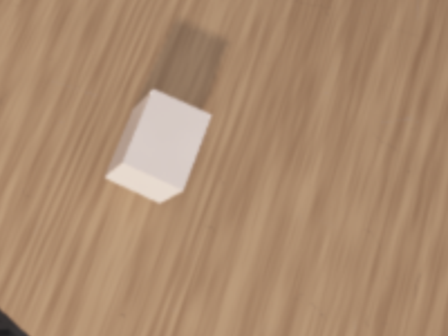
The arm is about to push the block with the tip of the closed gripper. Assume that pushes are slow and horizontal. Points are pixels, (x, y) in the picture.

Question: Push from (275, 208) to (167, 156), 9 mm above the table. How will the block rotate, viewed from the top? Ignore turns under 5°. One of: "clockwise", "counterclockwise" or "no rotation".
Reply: no rotation
